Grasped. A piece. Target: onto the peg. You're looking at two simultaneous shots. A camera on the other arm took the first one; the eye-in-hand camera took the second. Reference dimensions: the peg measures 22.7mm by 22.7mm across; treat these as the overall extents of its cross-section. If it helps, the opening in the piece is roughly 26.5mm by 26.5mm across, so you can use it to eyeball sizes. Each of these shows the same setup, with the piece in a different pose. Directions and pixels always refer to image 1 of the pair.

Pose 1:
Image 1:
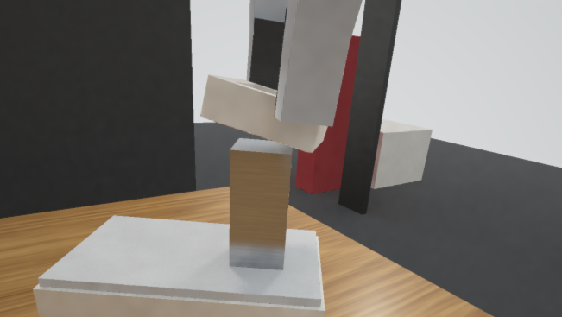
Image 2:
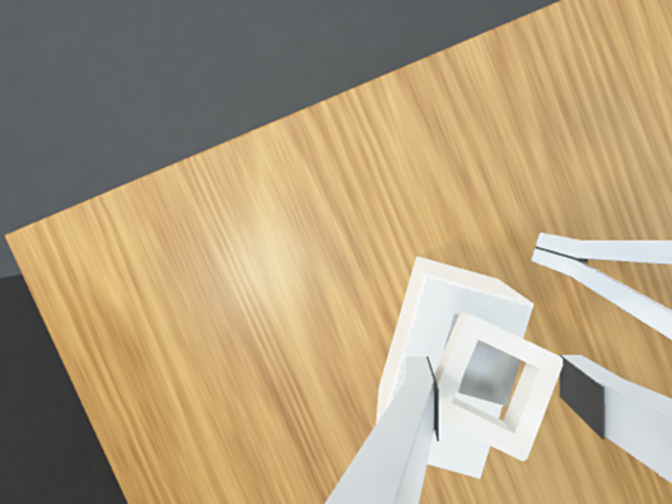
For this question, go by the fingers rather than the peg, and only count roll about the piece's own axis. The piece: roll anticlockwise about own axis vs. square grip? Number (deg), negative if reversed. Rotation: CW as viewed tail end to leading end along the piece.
-26

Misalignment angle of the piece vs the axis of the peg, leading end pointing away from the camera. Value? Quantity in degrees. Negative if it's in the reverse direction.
-1

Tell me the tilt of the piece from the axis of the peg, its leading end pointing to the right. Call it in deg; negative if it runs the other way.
-12
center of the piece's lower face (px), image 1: (268, 130)
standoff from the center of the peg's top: 5.6 mm

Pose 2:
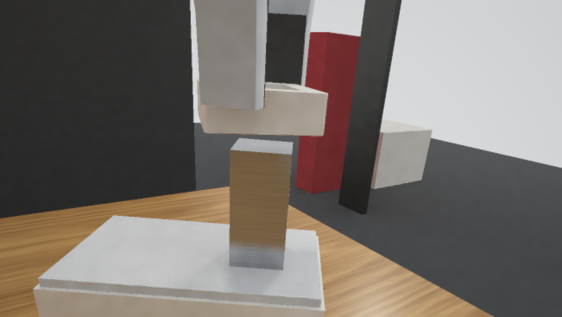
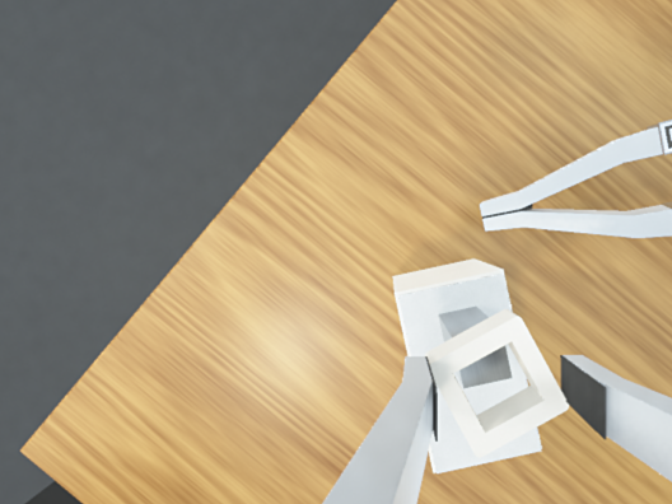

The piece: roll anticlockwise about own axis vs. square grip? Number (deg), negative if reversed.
28

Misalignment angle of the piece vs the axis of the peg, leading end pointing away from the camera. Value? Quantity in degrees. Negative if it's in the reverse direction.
0

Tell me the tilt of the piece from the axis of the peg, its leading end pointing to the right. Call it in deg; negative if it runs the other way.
0
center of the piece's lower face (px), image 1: (256, 124)
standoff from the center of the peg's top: 7.9 mm

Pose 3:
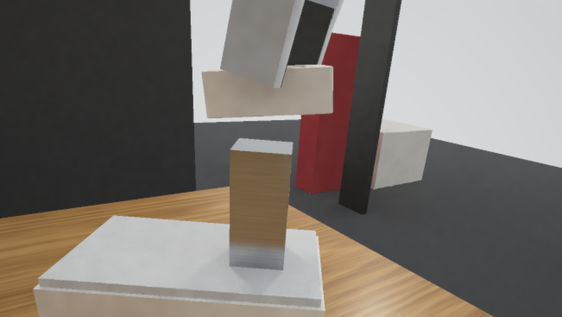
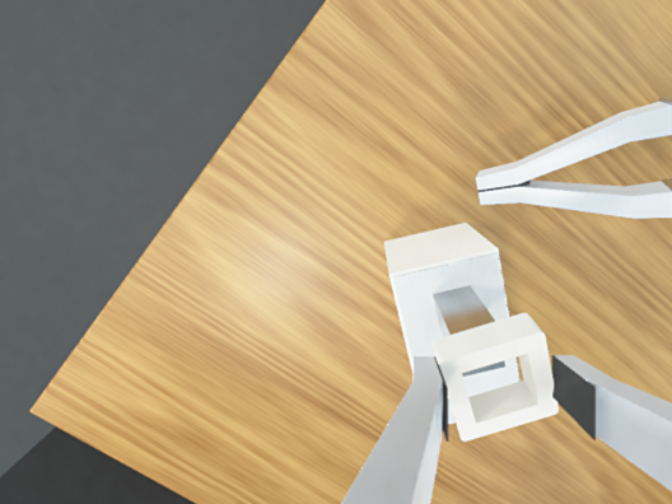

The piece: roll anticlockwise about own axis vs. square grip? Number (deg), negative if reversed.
16

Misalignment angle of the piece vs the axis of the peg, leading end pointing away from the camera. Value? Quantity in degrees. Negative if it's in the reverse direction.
0

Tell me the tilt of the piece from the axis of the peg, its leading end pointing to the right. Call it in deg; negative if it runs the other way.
6
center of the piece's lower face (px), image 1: (270, 108)
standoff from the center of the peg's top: 14.3 mm

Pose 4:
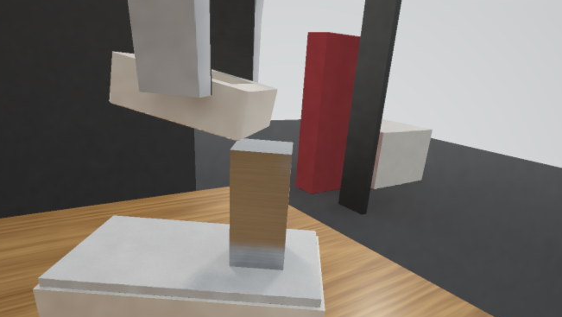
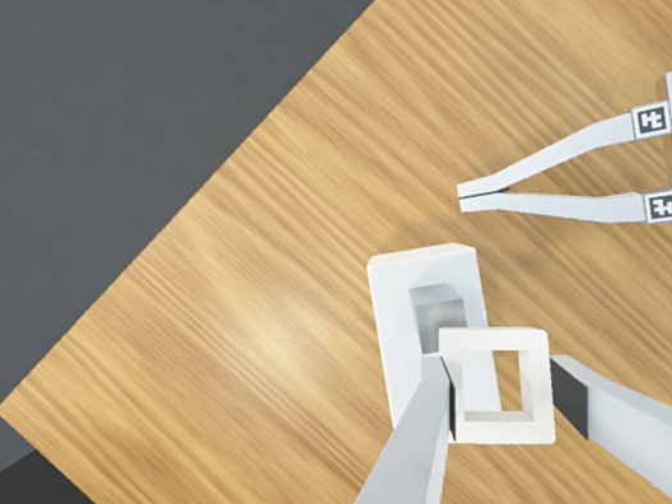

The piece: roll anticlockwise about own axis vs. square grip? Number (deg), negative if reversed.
0

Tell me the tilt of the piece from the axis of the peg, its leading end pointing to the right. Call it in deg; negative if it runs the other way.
-10
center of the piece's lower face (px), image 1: (199, 115)
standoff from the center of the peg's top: 11.7 mm

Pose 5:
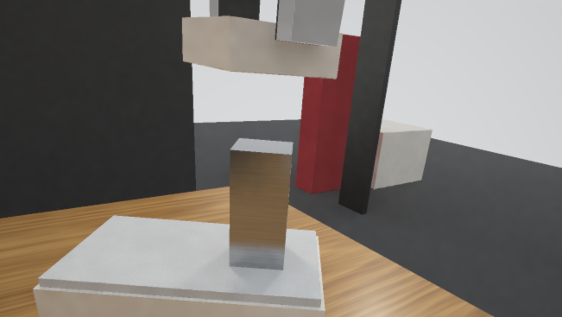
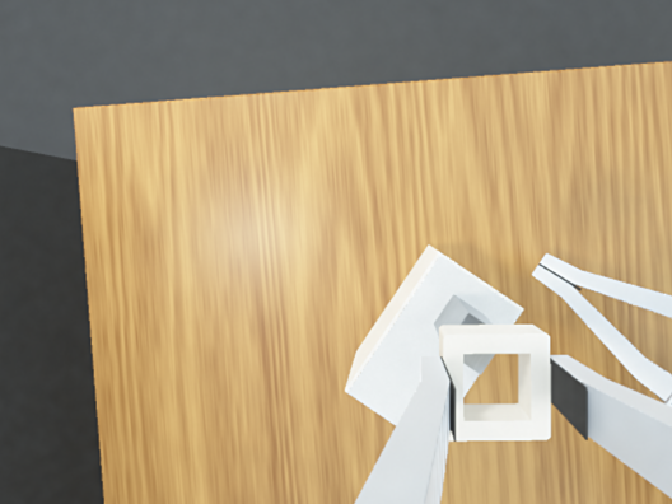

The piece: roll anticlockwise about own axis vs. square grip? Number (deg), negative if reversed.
0

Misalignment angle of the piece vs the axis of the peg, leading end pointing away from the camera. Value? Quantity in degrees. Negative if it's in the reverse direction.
1

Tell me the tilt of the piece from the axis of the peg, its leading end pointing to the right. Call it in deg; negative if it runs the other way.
-1
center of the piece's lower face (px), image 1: (257, 69)
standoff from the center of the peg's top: 27.3 mm
